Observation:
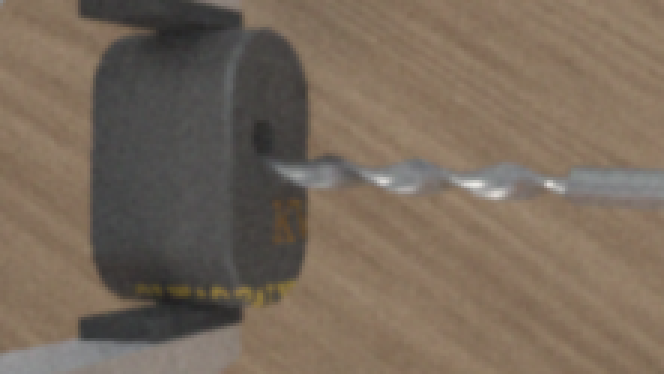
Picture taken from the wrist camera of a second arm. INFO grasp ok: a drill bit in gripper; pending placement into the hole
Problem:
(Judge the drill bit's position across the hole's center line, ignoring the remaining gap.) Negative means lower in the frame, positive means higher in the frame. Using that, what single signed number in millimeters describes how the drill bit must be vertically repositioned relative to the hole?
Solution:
+3.3 mm

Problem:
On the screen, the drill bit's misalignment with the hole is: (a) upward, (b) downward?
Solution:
(b) downward

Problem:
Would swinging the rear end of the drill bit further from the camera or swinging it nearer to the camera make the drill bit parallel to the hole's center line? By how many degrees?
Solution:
1° further

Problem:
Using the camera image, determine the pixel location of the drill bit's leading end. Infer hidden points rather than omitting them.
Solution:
(269, 169)

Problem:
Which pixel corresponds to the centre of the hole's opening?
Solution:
(264, 138)

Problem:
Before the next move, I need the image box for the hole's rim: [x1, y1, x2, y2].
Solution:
[252, 118, 275, 157]

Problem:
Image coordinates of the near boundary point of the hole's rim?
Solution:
(252, 138)

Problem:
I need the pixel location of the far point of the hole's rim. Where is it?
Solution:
(275, 138)

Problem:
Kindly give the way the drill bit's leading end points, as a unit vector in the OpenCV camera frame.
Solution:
[-0.94, -0.04, 0.35]

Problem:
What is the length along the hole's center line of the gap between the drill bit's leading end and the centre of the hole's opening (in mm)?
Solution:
0.7

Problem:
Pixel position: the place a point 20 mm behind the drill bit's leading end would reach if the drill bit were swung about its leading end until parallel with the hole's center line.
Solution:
(442, 169)
